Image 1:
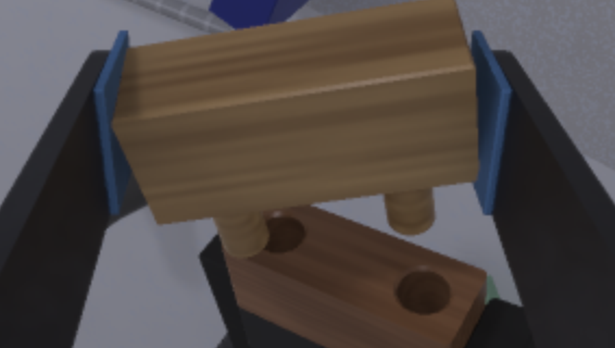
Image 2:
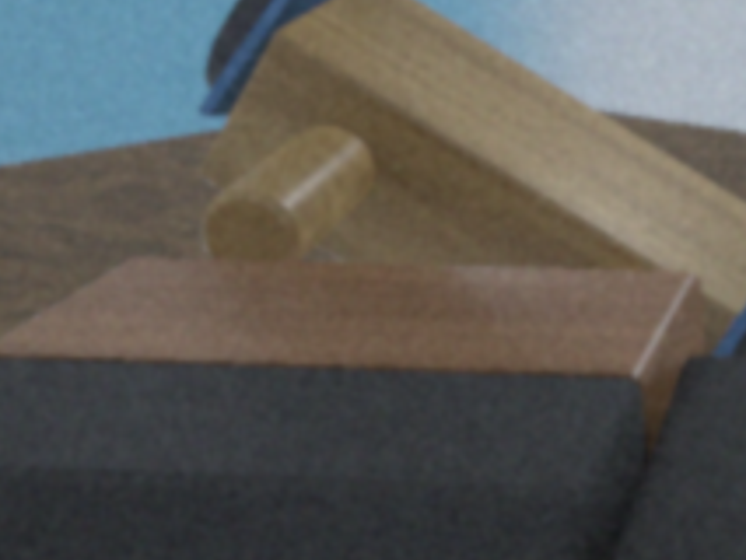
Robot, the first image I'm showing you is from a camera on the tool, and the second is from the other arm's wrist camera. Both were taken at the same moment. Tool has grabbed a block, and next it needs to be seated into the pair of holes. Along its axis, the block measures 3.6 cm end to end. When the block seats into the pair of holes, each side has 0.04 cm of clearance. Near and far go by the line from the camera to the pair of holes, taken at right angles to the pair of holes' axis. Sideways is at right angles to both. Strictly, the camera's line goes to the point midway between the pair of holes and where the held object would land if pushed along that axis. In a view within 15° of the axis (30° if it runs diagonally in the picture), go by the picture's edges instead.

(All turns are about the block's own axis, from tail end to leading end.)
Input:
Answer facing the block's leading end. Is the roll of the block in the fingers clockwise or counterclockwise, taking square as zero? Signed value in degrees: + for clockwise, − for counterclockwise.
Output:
1

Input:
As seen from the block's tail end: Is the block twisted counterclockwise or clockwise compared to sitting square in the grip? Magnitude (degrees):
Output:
1 degree counterclockwise
